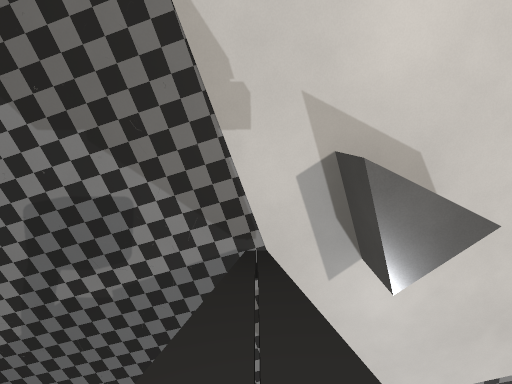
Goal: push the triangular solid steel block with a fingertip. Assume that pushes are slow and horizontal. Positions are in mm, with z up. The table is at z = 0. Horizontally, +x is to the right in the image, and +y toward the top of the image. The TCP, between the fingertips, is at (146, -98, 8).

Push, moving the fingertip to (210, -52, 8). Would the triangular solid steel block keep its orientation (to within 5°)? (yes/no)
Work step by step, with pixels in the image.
The push goes from (256, 254) to (374, 180).
In the image, it goes mostly right.
The center of mass is at (397, 217). Projected to the push's height, it's at (387, 212).
The push's line passes above the center of mass.
Pushing right, above the center of mass, turns it clockwise.
Answer: no
